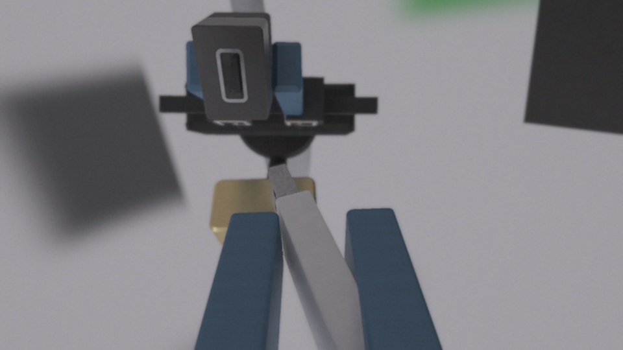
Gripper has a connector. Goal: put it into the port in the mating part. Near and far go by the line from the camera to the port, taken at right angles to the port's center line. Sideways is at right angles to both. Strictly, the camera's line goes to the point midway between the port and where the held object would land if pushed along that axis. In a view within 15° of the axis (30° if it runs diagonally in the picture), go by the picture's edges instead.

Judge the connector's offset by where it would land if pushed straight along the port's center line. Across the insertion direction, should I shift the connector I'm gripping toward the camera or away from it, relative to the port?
I should shift it toward the camera.

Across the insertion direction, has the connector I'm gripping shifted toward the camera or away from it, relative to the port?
It has shifted away from the camera.

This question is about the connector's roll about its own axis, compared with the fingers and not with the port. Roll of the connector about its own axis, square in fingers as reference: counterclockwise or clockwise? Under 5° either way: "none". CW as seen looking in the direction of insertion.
none

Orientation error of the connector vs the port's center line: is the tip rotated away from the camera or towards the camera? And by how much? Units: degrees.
Towards, 3°

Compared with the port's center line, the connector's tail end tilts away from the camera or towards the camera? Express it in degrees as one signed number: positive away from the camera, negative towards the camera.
3

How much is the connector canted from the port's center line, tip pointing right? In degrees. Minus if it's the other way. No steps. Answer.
-22

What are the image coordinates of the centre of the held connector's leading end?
(278, 182)

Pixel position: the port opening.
(232, 76)

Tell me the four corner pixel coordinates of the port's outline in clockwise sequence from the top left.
(219, 52), (239, 52), (244, 99), (225, 98)

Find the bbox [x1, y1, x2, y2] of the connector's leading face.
[266, 162, 287, 201]

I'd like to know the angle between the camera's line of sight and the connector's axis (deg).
47°

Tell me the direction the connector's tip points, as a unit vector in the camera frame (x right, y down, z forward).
[-0.35, -0.66, 0.66]

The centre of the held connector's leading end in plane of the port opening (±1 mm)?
No

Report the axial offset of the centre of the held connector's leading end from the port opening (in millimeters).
24.3 mm

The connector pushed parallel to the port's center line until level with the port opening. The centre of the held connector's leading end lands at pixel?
(283, 136)

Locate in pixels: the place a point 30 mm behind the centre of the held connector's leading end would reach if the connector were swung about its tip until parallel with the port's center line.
(265, 286)

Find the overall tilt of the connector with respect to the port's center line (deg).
22°
